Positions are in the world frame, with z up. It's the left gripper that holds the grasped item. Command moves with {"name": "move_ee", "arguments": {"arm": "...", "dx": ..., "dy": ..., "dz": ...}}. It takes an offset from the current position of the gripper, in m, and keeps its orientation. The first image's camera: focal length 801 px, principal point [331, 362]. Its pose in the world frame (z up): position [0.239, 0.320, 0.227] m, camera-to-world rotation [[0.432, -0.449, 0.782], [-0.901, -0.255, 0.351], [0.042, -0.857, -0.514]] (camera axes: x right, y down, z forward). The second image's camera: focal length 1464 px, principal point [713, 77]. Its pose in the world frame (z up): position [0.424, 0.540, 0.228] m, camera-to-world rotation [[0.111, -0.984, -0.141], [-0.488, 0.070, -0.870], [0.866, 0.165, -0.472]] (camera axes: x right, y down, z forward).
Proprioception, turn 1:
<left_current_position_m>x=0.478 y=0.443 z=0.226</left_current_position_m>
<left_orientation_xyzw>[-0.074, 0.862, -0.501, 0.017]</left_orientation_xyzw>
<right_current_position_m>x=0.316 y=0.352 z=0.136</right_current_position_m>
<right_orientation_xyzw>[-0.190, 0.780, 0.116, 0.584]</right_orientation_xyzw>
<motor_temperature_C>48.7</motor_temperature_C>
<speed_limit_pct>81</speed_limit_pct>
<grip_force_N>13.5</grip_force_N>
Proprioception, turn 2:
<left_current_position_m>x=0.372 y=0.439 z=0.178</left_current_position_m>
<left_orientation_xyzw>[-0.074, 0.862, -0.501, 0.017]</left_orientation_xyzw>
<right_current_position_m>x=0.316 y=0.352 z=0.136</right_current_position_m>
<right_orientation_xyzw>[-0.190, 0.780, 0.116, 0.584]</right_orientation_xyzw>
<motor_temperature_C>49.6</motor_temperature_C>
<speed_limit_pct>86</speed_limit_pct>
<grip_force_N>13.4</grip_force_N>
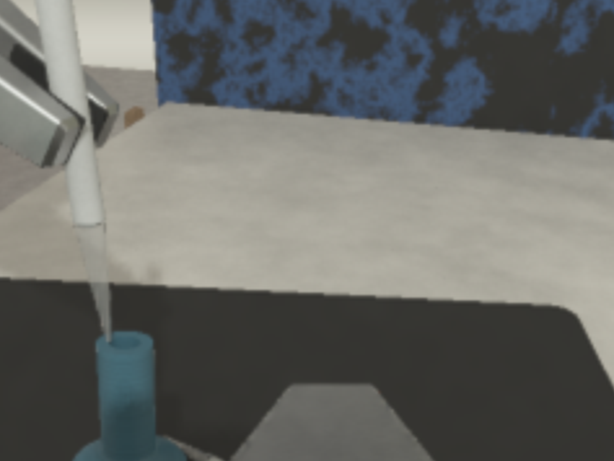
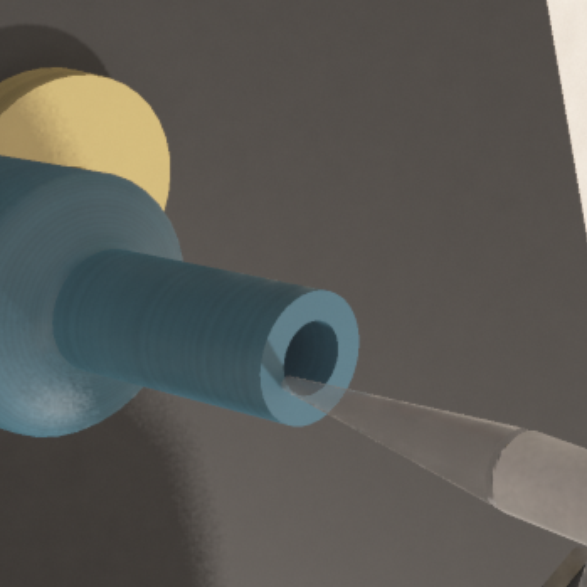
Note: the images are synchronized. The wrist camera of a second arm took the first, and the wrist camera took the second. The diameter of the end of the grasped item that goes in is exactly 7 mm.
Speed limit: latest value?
86%
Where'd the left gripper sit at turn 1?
x=0.478 y=0.443 z=0.226
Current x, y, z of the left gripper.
x=0.372 y=0.439 z=0.178
